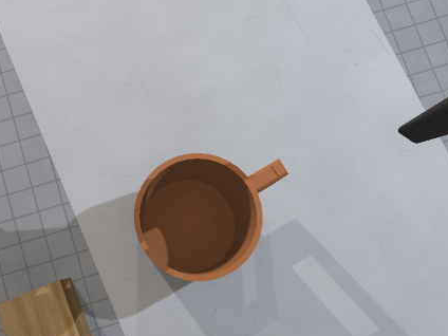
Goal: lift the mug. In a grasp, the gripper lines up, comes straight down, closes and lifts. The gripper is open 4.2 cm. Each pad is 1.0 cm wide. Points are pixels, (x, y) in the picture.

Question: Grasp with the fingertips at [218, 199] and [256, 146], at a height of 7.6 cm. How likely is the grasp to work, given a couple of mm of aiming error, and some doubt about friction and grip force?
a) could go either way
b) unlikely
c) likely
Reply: a
